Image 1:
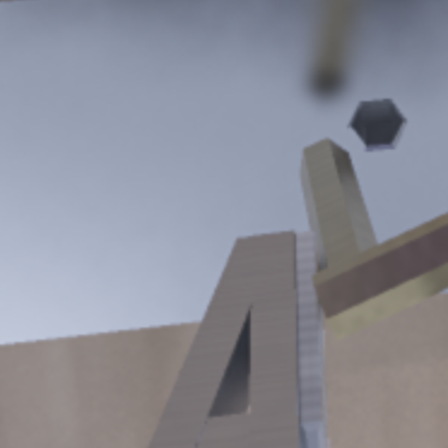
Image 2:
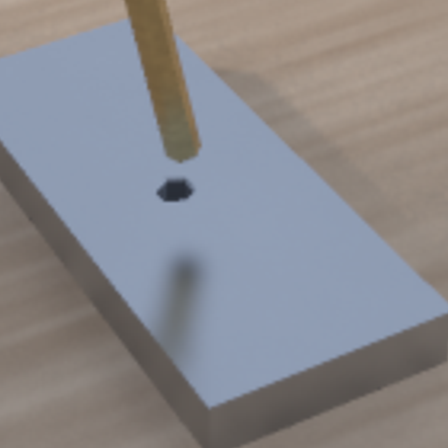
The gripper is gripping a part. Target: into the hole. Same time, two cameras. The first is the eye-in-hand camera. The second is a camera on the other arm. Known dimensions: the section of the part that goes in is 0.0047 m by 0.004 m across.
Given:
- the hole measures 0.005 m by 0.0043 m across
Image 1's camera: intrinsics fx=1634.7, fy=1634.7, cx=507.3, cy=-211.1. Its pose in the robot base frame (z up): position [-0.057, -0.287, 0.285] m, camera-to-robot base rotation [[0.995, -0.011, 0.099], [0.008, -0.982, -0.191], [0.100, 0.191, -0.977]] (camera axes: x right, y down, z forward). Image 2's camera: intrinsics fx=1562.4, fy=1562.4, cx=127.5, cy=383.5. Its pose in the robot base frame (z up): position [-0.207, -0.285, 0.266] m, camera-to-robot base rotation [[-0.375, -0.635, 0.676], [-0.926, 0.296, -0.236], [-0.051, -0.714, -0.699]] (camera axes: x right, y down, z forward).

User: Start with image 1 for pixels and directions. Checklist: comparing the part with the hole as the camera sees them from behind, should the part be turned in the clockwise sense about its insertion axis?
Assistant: Yes
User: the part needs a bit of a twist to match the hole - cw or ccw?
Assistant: cw
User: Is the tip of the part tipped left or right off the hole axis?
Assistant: left
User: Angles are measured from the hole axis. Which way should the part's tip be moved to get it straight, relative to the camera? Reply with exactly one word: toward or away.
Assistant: toward
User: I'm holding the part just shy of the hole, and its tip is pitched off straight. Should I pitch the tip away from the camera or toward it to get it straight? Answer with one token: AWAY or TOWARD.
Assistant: TOWARD
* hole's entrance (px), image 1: (377, 125)
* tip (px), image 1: (324, 162)
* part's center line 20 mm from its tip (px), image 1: (340, 228)
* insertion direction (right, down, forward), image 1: [-0.10, -0.19, 0.98]
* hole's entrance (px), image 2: (174, 189)
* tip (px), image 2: (184, 152)
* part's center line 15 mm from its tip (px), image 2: (158, 52)
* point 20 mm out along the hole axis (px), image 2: (169, 59)
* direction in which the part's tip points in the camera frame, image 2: [0.23, 0.70, 0.68]
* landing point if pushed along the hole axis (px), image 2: (186, 210)
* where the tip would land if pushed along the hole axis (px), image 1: (325, 122)
